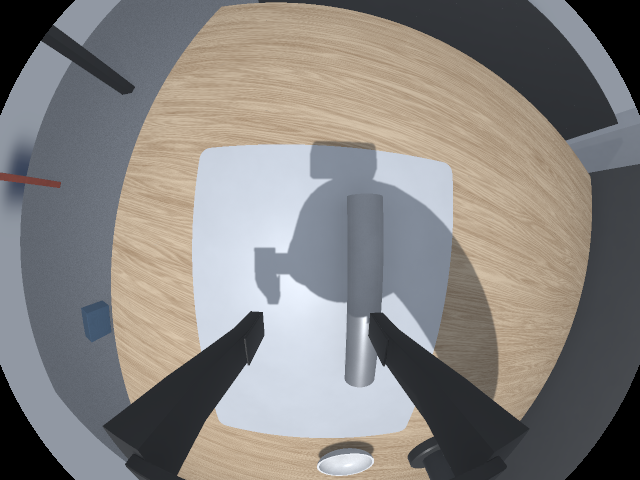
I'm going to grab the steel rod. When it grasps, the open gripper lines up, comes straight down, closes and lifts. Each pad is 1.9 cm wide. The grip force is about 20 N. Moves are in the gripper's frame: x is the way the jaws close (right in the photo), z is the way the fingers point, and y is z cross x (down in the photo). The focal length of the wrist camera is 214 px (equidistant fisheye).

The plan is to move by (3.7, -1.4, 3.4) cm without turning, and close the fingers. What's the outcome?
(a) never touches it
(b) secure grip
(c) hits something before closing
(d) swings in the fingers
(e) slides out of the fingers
b

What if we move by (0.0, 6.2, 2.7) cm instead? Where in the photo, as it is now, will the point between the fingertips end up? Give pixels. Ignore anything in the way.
(316, 370)

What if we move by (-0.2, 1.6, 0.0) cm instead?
(313, 344)

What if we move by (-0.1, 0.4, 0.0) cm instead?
(315, 330)
